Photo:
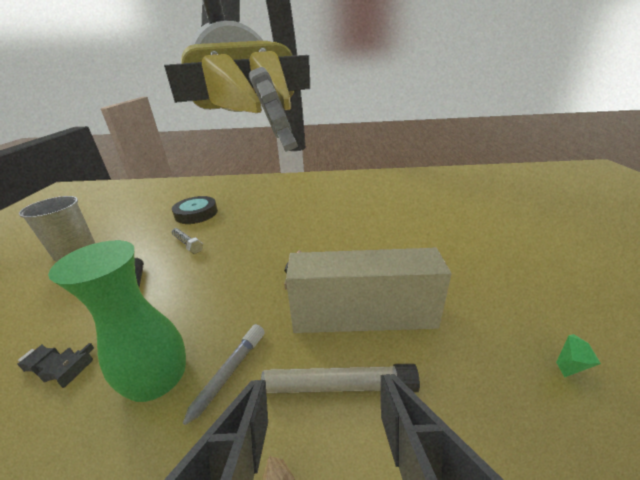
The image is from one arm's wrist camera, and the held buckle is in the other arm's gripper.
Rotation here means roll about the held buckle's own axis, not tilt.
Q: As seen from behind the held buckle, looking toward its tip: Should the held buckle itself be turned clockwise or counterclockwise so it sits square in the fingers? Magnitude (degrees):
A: counterclockwise, 17.5 degrees

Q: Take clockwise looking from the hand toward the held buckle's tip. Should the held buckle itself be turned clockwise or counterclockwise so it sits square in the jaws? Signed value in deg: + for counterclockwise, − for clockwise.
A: +17.5

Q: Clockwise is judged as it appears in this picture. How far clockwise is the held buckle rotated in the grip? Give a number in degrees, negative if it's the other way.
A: -17.5
